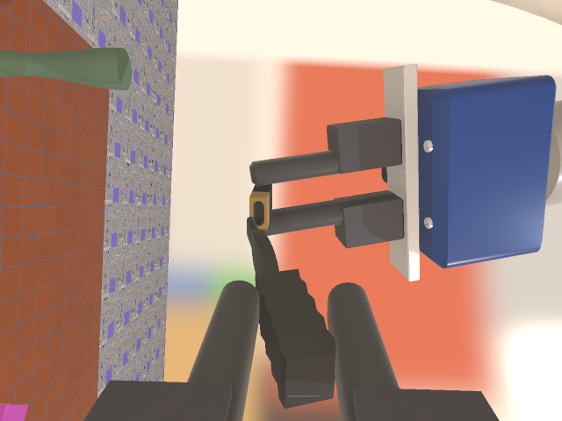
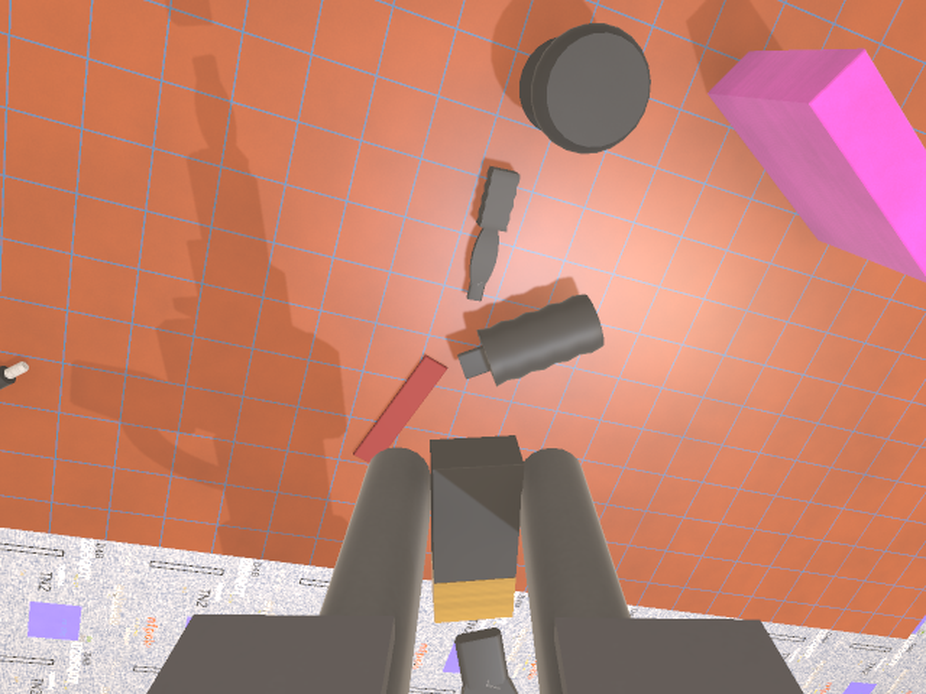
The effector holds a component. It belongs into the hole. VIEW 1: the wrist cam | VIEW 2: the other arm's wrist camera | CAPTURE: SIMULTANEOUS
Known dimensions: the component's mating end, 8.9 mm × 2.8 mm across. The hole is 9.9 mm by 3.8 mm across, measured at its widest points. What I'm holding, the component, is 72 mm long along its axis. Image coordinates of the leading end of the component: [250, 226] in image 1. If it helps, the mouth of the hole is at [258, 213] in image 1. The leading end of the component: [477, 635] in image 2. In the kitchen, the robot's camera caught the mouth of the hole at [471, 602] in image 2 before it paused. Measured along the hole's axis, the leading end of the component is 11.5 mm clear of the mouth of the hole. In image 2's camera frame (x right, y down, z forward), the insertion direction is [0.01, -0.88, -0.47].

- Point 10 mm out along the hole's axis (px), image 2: [470, 640]
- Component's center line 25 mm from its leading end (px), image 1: [264, 262]
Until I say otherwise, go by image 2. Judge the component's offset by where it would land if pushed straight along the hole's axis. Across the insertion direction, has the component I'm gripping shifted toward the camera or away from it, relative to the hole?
It has shifted away from the camera.
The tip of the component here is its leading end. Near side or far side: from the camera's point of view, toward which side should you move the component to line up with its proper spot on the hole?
Near side
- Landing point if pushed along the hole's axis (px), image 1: [253, 217]
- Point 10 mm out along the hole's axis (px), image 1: [256, 221]
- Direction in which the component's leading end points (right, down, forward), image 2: [-0.16, -0.96, -0.22]
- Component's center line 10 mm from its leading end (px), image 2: [485, 680]
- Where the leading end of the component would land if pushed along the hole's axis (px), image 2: [479, 592]
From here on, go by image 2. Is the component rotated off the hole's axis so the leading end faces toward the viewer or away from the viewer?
Away
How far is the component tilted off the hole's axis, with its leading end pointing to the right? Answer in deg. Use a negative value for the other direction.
-10.6
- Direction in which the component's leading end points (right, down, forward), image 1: [-0.25, -0.41, 0.88]
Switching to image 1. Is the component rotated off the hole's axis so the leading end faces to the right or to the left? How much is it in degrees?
Left, 18.4°
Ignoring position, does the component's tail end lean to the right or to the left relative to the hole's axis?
Right
